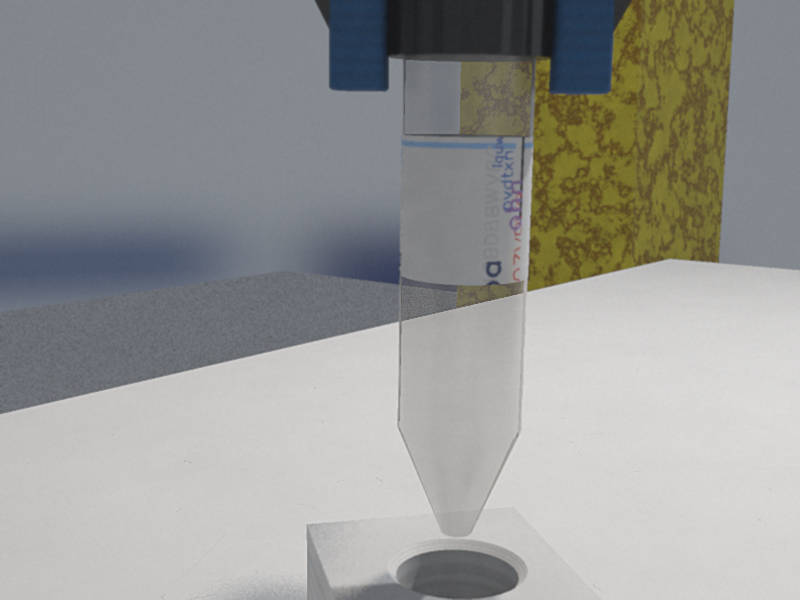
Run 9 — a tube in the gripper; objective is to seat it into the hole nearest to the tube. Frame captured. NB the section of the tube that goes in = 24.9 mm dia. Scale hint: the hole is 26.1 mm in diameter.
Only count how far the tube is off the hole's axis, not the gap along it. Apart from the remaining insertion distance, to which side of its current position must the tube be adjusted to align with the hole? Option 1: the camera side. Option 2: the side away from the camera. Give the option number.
2
